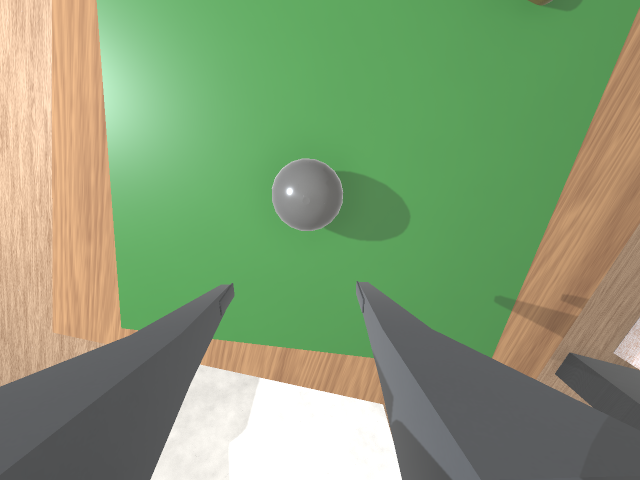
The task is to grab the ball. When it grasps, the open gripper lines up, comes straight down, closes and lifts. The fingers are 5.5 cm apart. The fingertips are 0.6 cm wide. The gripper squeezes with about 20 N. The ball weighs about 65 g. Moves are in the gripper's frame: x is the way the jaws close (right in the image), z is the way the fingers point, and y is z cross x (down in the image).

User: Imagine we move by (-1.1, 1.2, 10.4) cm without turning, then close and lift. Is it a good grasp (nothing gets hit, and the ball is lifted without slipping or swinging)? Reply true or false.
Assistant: false

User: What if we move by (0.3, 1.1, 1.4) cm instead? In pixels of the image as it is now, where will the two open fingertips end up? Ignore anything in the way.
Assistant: (250, 296) and (357, 294)

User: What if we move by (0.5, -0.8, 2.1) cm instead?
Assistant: (254, 257) and (360, 255)

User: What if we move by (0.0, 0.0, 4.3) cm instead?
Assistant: (255, 256) and (345, 254)

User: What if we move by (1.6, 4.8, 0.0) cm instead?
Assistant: (275, 374) and (384, 372)
